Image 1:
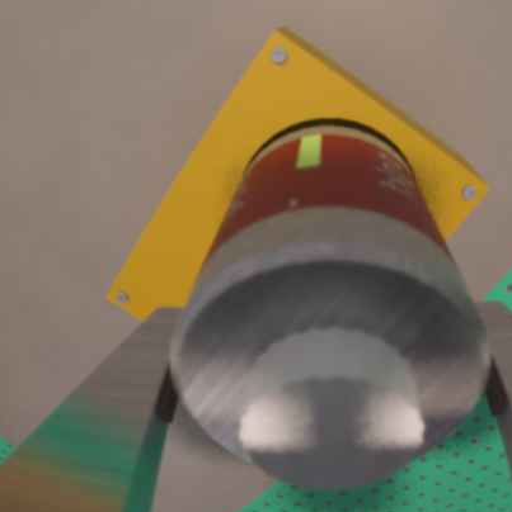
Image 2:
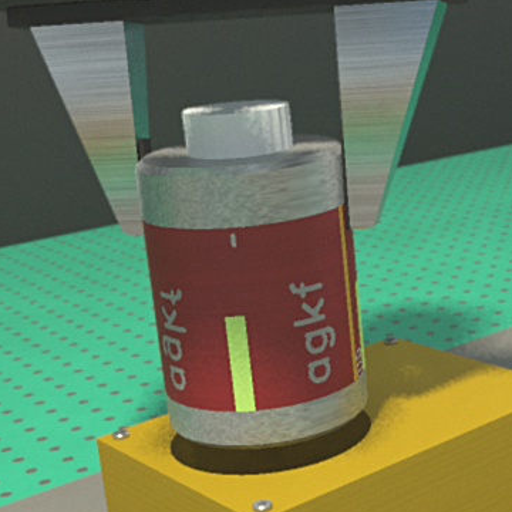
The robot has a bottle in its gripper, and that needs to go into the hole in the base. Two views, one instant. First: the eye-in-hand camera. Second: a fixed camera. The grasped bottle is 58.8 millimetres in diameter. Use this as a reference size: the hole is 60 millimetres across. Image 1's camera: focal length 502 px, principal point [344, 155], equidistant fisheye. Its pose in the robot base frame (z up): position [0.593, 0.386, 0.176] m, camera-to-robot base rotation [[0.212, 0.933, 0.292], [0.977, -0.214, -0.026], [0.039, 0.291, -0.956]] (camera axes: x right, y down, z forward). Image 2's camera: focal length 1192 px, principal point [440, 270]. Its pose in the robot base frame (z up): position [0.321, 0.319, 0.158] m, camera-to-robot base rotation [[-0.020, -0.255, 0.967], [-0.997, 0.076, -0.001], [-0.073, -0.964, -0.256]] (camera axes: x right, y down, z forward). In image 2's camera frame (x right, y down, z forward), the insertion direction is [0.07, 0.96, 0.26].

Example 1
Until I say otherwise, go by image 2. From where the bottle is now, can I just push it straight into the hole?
Yes. It's lined up and straight, so push it straight in.
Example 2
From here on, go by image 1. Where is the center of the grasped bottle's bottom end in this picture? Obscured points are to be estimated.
[328, 215]
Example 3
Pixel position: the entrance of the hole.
[329, 206]
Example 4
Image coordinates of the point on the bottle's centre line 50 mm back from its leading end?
[329, 303]
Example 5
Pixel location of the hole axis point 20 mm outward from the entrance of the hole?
[329, 233]
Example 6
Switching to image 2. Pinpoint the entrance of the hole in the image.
[271, 432]
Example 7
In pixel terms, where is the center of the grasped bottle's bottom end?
[270, 411]
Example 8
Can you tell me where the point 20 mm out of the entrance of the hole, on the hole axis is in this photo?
[264, 369]
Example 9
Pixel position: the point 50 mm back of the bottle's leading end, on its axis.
[251, 249]
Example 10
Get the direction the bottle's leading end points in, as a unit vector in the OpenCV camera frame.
[0.07, 0.96, 0.26]
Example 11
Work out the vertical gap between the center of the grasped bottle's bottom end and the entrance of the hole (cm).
0.67 cm
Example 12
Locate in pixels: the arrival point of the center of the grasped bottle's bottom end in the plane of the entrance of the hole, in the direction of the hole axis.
[272, 432]
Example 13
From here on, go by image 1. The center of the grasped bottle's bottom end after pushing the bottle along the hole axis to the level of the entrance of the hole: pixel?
[328, 207]
